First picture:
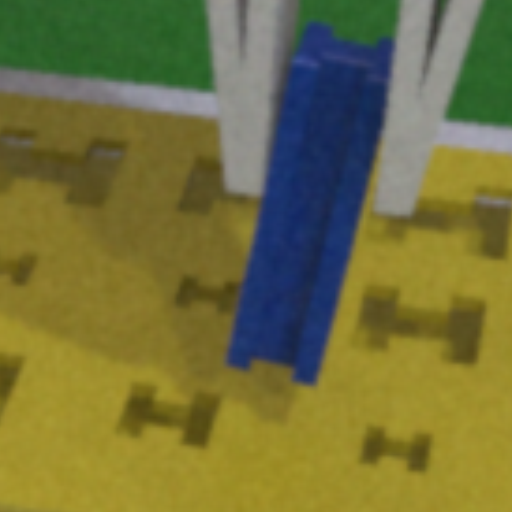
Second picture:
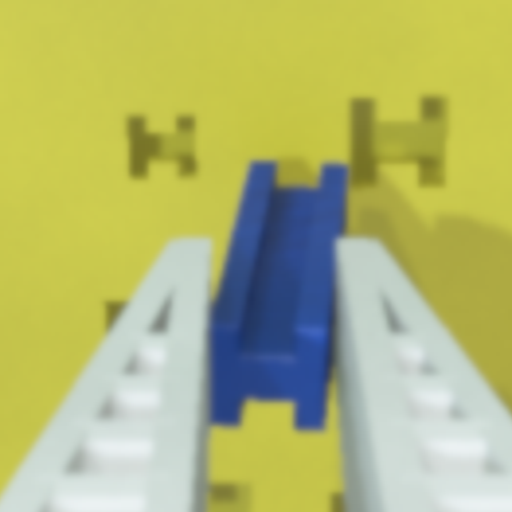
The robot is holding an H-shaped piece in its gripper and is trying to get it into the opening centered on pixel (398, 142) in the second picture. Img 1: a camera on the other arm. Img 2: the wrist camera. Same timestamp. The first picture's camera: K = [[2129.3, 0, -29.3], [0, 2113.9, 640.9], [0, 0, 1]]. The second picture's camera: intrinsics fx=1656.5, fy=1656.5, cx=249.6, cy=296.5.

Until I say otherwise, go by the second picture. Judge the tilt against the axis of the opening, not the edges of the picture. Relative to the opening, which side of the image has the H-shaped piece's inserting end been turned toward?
Right
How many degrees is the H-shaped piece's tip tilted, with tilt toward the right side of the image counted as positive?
6°
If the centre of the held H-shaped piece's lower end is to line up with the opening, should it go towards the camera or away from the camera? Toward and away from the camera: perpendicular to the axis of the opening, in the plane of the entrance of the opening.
Towards
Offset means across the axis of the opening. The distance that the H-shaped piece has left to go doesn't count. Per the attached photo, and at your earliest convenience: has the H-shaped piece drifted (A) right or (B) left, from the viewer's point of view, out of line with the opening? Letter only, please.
B
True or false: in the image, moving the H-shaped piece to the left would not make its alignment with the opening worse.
False
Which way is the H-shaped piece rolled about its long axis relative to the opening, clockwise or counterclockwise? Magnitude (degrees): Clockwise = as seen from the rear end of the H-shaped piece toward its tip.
Clockwise, 1°
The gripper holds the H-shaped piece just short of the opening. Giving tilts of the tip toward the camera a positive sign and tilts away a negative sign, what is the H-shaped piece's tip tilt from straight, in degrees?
+2°
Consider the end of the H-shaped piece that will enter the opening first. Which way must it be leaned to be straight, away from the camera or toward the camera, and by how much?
Away from the camera, 2°
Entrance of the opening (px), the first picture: (168, 414)
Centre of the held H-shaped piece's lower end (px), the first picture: (276, 354)
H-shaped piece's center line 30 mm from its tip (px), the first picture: (333, 122)
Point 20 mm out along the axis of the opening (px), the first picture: (179, 271)
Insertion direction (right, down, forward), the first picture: [0.00, 0.74, 0.67]
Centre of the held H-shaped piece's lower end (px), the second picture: (298, 205)
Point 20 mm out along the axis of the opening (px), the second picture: (413, 206)
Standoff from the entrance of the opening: 7.7 mm
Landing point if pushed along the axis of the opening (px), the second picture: (297, 181)
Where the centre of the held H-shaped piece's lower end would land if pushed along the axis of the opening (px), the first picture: (270, 407)
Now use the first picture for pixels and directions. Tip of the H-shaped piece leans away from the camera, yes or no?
No
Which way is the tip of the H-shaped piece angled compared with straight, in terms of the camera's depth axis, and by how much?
Toward the camera, 2°
